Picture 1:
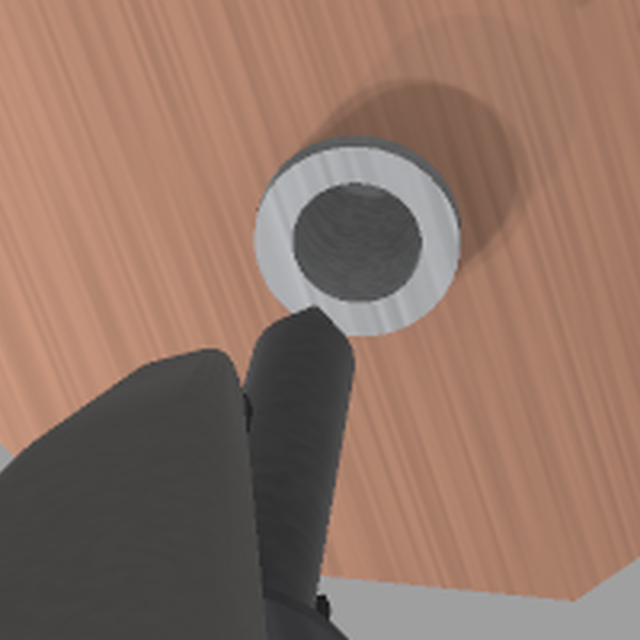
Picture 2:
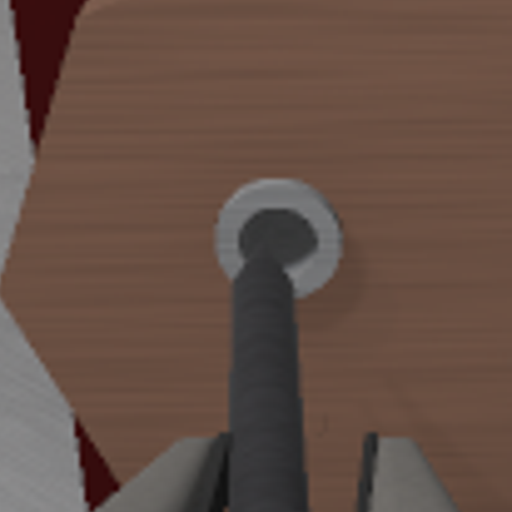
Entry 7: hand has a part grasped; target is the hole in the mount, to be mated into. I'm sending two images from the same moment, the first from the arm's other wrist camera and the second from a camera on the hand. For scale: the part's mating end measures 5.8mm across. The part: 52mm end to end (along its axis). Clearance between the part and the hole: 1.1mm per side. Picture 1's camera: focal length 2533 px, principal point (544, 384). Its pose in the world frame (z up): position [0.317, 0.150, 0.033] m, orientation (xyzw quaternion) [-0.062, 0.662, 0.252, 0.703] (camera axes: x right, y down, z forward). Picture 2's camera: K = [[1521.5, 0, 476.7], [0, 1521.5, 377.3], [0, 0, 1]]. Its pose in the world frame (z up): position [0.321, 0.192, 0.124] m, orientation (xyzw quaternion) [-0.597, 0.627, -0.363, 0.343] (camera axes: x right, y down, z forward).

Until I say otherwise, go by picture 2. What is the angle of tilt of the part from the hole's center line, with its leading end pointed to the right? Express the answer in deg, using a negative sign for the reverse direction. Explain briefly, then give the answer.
Leading end at (261, 248)
30 mm back along its center line: (266, 420)
If it were straight, that would be at (233, 411)
The difference has a component of 33.4 px to the right
At about 12.83 px/mm, that's 33.4 / 12.83 = 2.6 mm
Its tail end leans asin(2.6 / 30) = 5° that way, so its leading end points to the left
Answer: -5

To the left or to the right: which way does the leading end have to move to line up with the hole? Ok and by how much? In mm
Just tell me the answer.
1.5 mm right

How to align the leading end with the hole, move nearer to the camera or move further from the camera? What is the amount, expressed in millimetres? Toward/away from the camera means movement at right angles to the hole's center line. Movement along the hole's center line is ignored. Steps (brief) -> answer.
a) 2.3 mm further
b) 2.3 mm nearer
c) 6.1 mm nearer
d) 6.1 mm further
Picture 2: leading end at (261, 248), hole at (278, 244)
Picture 1: leading end at (314, 312), hole at (357, 243)
Let g be the gap along the axis, d the offset away from picture 2's camera, and s the offset to the right in picture 2
s ≈ -1.5 mm
In picture 2 it looks 0.7 mm out along the axis: 0.43 g + 0.9 d + 0.01 s = 0.7
In picture 1 it looks 4.4 mm out along the axis: 0.39 g - 0.23 d - 0.89 s = 4.4
Solving: g = 6.5 mm, d = -2.3 mm
Answer: a
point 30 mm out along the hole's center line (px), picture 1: (320, 472)
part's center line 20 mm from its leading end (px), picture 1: (286, 439)
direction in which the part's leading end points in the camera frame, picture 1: [-0.01, -0.36, 0.93]
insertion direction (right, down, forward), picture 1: [0.00, -0.44, 0.90]
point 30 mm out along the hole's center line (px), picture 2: (255, 397)
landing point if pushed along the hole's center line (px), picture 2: (266, 221)
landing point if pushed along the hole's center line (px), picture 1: (323, 269)
